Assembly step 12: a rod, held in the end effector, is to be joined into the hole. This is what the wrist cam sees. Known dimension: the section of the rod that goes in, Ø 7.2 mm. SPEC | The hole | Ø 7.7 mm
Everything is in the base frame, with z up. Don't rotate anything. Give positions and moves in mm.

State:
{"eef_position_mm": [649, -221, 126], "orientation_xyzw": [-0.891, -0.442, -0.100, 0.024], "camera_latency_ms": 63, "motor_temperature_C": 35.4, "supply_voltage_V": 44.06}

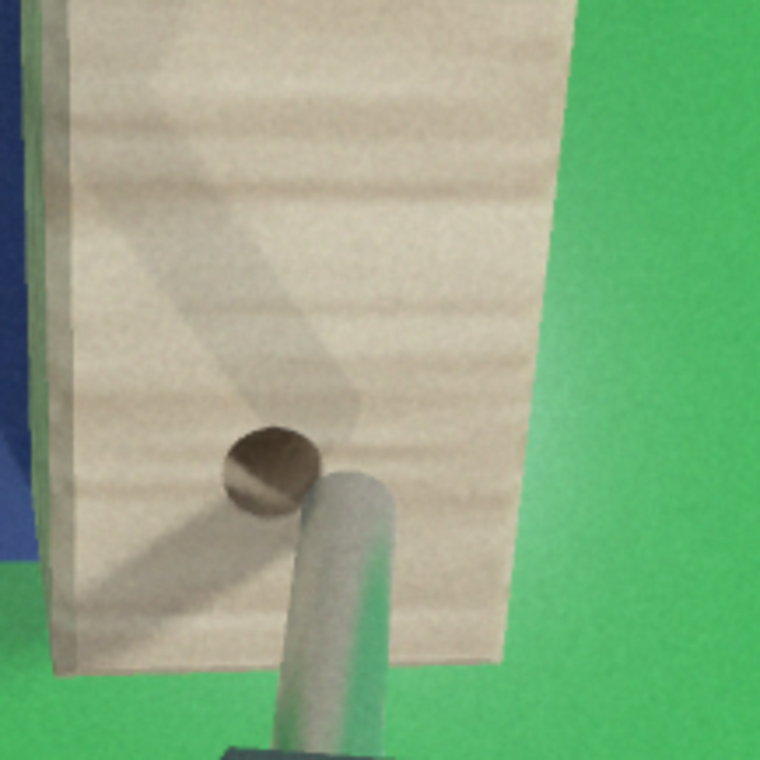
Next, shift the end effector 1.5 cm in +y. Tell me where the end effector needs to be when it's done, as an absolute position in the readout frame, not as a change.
[649, -206, 126]
